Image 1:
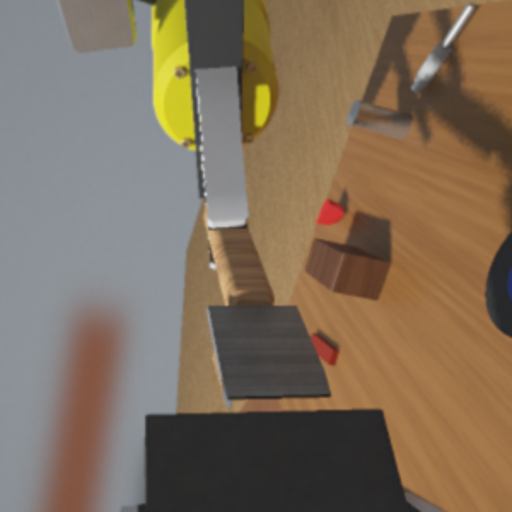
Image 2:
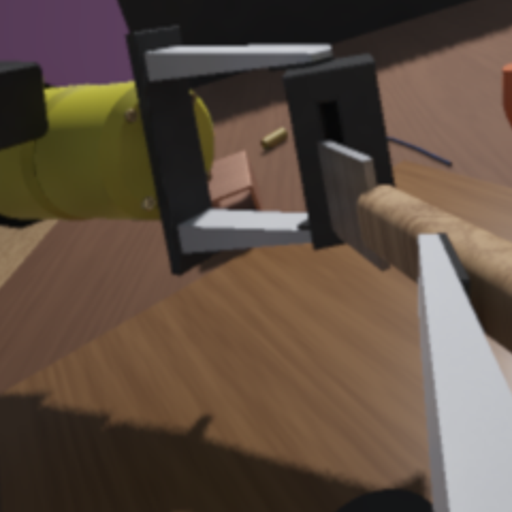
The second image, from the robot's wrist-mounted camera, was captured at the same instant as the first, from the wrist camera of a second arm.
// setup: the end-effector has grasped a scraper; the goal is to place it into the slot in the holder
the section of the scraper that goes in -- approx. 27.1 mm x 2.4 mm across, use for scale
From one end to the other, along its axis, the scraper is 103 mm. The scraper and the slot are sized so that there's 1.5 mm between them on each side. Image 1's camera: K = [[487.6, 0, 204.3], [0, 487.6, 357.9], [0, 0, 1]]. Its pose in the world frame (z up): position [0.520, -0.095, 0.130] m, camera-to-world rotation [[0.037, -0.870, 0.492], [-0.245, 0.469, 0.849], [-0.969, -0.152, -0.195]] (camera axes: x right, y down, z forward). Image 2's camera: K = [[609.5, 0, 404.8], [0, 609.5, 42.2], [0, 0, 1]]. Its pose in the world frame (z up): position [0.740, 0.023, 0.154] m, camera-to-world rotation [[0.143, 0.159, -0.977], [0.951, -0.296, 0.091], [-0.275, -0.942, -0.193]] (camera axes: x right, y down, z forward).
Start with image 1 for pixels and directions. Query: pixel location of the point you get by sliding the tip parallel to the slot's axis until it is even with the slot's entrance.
(283, 422)

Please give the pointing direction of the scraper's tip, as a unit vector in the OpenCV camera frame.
[0.11, 0.66, -0.74]

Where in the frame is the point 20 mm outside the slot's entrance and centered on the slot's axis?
(239, 356)

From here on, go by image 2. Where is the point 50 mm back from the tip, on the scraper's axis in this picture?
(402, 230)

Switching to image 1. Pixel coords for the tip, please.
(280, 397)

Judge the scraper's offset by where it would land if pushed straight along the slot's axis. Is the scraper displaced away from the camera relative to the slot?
No

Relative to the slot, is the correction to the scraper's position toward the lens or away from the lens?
Away from the lens

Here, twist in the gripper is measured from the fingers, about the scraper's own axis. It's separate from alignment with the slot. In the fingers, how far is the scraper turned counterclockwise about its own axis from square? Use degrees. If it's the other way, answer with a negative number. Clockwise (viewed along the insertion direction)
+10

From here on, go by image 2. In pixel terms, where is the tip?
(326, 185)

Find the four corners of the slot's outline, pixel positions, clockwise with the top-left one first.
(318, 104), (336, 100), (353, 198), (335, 201)

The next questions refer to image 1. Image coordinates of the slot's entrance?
(248, 428)

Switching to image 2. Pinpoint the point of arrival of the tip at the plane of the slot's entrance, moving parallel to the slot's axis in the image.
(327, 179)

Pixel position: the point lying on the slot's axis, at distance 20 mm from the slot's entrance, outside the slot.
(336, 168)

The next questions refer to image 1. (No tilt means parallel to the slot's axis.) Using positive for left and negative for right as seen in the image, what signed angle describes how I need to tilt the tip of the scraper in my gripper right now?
6°

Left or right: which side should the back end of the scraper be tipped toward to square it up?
Right

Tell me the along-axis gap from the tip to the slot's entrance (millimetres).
6 mm

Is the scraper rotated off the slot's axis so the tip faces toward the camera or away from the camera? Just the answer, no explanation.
toward

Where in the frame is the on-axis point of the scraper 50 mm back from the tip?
(244, 283)

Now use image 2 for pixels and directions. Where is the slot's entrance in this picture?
(336, 151)

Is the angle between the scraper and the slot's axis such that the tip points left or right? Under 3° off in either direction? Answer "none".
left

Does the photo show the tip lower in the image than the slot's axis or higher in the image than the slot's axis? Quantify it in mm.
lower, 8 mm
